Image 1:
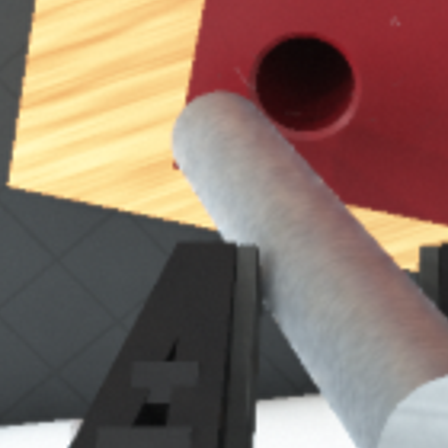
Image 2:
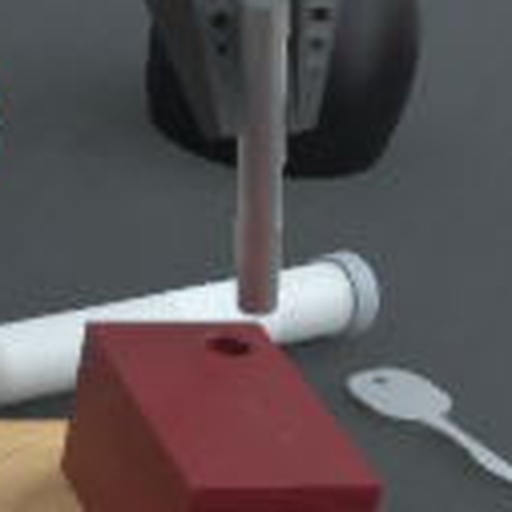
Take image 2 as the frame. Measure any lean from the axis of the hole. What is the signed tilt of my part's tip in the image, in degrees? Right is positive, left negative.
9°

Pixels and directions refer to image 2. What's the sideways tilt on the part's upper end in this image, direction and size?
Left, 9°

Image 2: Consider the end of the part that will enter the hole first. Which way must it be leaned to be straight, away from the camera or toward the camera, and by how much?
Toward the camera, 13°

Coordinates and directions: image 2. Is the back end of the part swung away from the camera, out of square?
No

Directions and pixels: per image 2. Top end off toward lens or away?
toward

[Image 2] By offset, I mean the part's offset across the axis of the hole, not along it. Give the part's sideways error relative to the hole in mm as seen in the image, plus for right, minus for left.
+4.0 mm

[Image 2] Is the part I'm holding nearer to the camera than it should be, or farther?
It's farther than it should be.

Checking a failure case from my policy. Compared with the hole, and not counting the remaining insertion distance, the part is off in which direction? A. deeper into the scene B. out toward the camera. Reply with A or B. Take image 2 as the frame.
A

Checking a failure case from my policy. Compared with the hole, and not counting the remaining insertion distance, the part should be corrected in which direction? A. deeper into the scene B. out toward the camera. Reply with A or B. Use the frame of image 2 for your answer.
B
